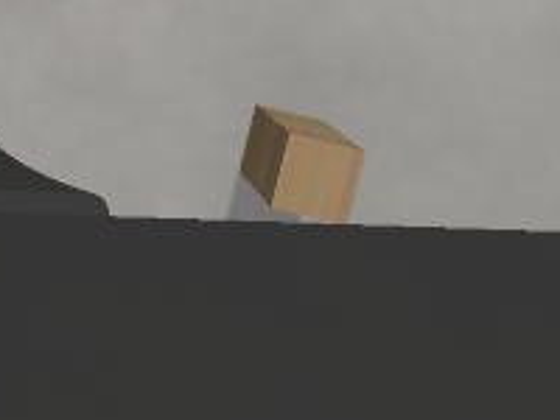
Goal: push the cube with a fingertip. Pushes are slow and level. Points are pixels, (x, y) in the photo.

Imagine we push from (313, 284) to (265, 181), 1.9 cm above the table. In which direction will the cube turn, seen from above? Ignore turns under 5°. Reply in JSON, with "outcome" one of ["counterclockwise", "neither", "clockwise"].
{"outcome": "clockwise"}

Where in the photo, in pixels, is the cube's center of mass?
(298, 162)

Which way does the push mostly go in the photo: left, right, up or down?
up
